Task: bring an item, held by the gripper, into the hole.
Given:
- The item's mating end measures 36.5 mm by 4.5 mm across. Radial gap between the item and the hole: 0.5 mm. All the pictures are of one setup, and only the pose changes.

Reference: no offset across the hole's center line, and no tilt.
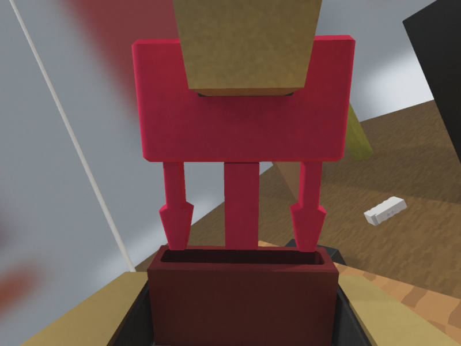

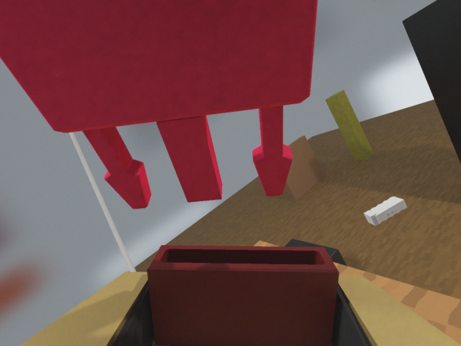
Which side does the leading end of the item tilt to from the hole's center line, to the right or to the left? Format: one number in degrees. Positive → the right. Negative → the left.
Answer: 8
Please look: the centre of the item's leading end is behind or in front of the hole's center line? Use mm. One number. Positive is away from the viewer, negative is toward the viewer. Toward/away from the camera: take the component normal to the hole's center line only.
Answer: -0.1
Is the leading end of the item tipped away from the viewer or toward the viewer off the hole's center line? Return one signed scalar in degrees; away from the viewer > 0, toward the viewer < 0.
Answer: 28

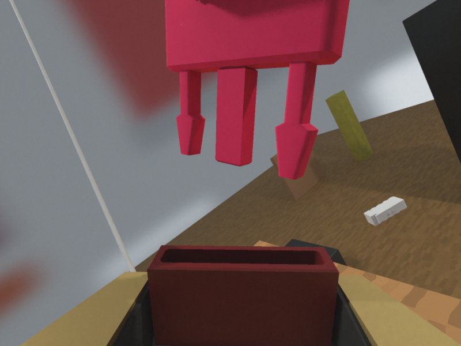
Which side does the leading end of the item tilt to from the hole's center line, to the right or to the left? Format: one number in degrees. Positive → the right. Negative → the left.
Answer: -3
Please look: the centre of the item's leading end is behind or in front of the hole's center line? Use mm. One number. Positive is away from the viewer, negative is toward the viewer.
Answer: 4.8
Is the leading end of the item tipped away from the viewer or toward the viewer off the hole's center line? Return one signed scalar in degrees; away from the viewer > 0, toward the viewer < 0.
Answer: 1

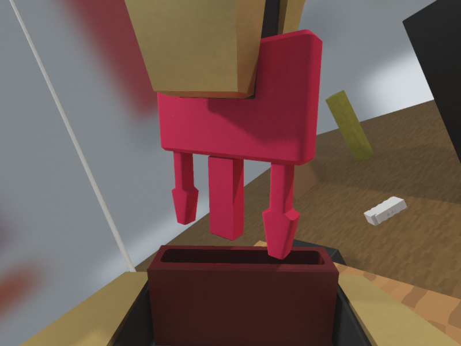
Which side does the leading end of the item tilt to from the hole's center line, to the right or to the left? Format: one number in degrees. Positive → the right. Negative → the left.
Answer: 0
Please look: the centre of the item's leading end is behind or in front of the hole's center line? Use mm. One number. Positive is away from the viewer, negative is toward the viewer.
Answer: 5.6
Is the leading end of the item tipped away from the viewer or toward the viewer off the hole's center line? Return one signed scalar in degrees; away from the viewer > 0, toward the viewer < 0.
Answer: -2

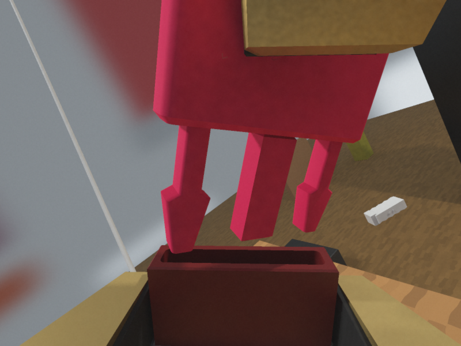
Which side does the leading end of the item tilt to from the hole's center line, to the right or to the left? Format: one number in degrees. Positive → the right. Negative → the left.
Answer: -11
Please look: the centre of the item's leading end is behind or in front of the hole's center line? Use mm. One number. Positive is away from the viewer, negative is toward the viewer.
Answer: -6.7
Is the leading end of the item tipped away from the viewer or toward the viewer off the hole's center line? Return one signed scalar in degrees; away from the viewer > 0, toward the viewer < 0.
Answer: 2

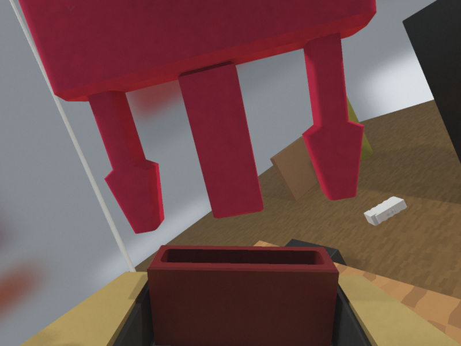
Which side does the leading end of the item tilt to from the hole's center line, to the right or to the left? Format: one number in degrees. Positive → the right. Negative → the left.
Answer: 12
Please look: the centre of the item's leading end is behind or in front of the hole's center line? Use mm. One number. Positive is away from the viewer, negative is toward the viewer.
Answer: -16.4
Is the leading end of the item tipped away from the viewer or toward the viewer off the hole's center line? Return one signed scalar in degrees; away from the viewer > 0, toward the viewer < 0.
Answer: 0

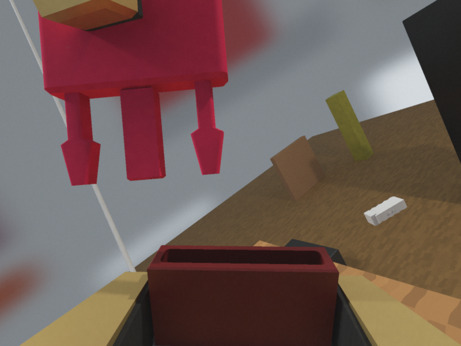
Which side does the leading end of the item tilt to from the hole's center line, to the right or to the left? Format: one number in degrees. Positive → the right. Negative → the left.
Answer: 2
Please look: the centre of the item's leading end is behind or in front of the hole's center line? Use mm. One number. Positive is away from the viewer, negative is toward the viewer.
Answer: 6.2
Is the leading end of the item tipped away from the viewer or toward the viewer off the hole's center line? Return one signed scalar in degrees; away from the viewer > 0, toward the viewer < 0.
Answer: -15

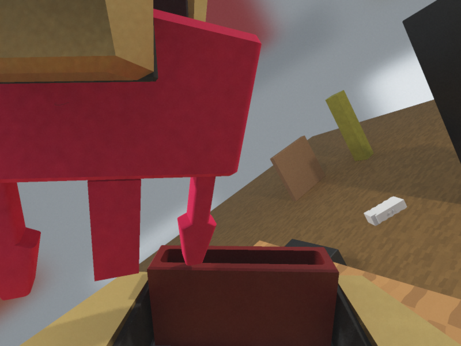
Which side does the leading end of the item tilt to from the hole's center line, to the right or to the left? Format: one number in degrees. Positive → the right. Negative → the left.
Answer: -8
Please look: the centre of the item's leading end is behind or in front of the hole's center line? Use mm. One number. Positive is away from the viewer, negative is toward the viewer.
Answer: -5.4
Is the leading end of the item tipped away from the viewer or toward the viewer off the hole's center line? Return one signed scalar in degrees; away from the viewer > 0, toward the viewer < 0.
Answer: 11
